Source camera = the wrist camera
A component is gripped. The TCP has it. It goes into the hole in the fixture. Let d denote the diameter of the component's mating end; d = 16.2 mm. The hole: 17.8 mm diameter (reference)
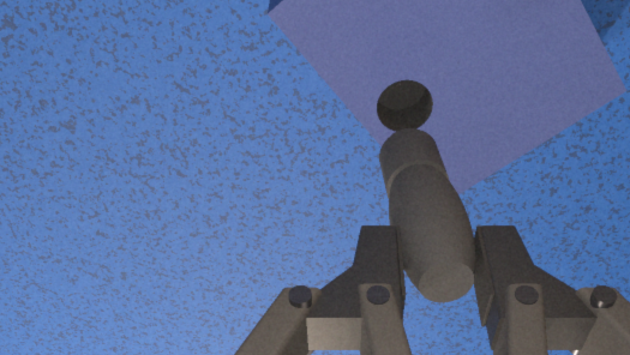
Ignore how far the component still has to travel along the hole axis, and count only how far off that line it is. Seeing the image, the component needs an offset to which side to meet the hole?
The right

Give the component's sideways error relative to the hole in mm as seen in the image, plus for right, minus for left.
-2 mm

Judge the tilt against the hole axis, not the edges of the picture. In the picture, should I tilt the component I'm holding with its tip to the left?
No

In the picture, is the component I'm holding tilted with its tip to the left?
Yes

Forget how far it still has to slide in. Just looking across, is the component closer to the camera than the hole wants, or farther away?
closer

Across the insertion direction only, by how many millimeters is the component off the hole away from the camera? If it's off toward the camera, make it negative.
-2 mm

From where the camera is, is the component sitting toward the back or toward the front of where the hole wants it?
front
